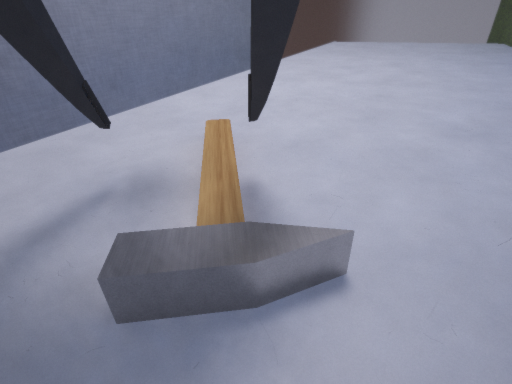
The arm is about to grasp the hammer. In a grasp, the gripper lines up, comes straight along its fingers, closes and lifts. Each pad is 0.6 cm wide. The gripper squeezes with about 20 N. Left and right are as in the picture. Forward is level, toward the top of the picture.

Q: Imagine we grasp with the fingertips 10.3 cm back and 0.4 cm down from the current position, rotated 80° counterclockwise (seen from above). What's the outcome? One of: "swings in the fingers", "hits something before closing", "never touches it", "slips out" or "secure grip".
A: never touches it
